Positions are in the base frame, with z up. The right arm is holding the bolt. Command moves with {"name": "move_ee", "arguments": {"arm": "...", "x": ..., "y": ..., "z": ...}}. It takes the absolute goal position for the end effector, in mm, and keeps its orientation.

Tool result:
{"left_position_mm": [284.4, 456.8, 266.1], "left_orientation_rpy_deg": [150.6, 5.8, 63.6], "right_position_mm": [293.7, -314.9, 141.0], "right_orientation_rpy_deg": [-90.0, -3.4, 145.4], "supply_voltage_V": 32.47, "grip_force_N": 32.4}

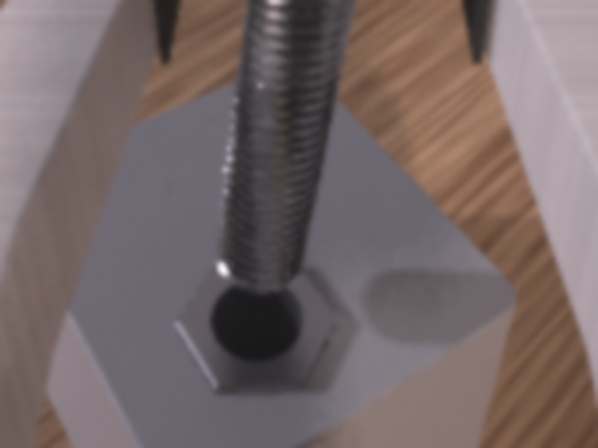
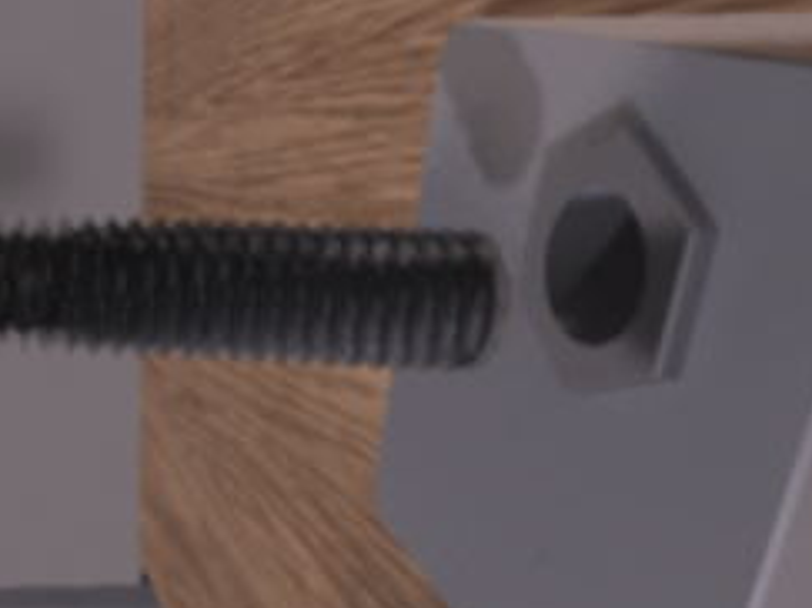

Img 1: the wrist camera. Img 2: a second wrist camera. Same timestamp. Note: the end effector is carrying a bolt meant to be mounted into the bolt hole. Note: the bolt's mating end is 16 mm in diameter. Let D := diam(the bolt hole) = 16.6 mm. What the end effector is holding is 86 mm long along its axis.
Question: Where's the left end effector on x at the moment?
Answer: 284.4

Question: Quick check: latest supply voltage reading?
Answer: 32.47 V
